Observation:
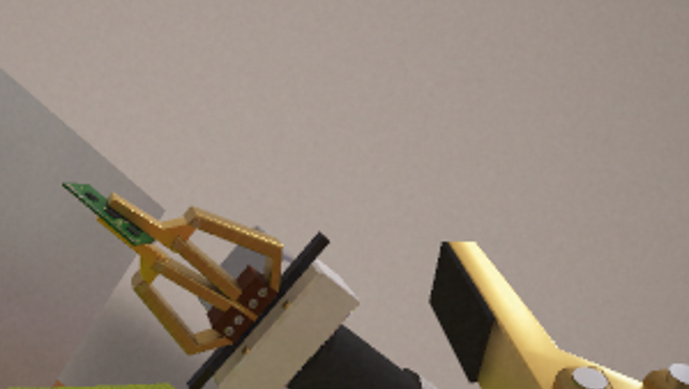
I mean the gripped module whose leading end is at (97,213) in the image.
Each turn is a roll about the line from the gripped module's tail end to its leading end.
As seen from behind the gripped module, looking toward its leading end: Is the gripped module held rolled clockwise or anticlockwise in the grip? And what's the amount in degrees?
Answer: 2 deg clockwise
